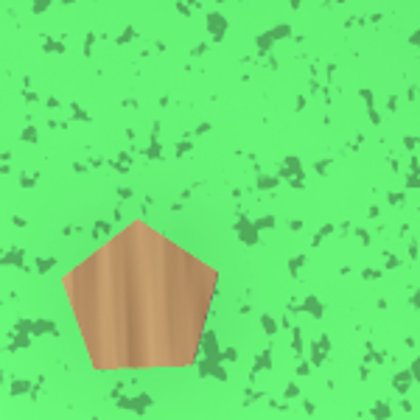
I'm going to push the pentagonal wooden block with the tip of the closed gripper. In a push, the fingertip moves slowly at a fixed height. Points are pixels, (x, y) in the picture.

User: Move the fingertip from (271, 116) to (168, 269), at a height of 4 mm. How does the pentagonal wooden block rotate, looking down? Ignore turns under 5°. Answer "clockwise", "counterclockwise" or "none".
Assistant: none
